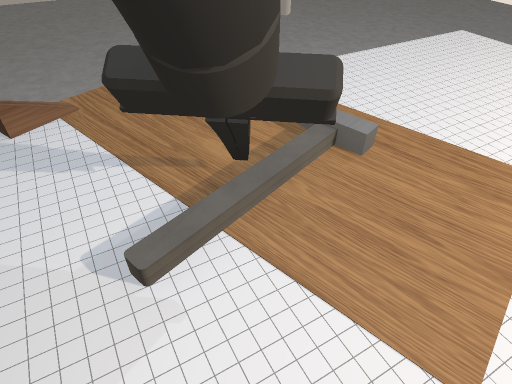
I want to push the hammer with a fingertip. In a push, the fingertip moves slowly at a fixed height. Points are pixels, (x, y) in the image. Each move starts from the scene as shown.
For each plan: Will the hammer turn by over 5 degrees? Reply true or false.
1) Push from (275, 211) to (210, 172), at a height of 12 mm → true
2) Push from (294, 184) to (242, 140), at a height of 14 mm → true
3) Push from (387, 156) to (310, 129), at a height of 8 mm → true
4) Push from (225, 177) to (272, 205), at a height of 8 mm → true
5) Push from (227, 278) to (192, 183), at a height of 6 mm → true
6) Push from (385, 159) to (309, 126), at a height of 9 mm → true
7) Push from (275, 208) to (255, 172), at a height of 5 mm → true
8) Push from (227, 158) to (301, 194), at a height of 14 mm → true
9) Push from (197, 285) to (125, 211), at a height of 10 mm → true
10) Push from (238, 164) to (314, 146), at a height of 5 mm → true
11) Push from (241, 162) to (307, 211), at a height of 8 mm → true
